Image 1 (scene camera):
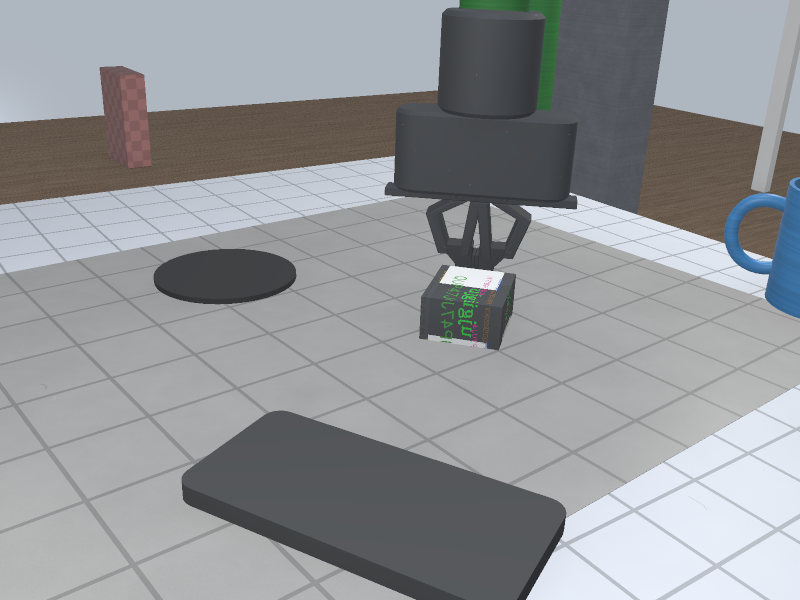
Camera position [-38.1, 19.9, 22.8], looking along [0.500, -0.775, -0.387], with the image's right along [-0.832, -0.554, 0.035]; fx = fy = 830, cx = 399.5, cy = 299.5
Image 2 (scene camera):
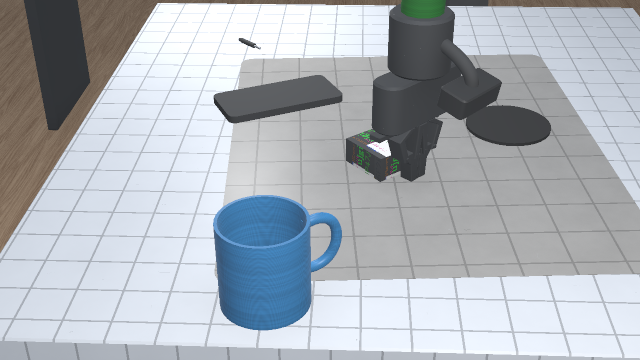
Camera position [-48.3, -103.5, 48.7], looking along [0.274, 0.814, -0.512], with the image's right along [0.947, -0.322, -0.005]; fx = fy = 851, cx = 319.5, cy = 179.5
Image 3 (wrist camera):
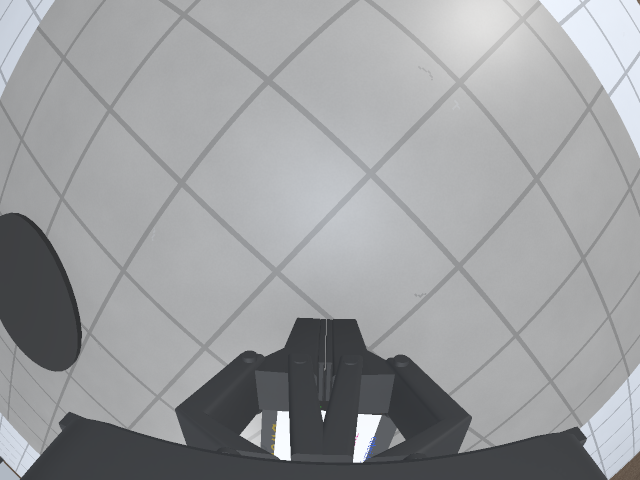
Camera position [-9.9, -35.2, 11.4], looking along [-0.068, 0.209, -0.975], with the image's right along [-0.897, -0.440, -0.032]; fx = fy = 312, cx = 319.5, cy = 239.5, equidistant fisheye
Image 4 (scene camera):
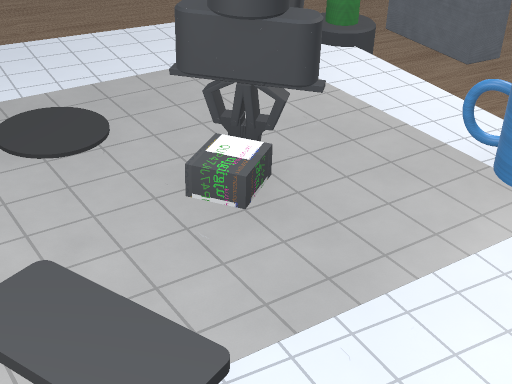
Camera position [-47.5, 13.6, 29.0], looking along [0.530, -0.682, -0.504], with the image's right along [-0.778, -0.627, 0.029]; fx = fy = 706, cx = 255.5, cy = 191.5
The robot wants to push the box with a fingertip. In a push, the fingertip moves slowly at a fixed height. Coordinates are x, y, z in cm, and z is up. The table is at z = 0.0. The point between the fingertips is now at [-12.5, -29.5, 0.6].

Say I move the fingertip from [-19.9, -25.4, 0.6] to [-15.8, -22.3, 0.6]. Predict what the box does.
It slides, and turns clockwise by about 50° (seen from above).
